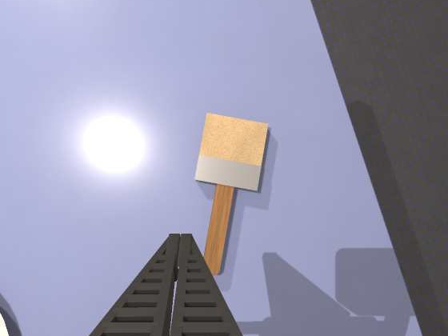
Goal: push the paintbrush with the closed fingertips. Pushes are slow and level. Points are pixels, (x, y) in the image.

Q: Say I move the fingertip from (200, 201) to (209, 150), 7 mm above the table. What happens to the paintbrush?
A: It slides, and turns clockwise by about 20° (seen from above).
